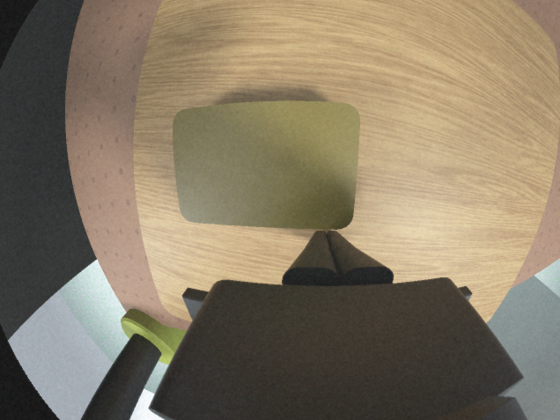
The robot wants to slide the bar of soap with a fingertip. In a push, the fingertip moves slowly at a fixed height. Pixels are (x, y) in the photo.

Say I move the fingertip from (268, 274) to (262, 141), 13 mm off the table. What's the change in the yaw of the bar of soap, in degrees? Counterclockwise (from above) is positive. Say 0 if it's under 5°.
0
